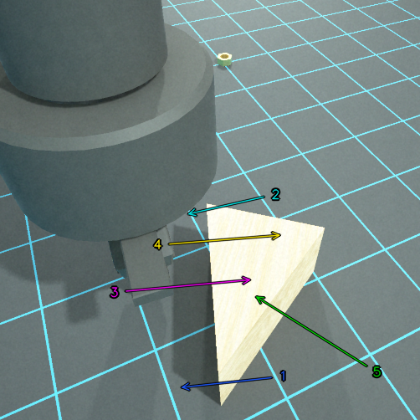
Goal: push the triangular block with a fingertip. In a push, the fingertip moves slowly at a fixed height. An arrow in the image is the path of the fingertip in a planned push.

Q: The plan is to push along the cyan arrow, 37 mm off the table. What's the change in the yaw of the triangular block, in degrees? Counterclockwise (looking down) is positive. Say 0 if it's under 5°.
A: 21
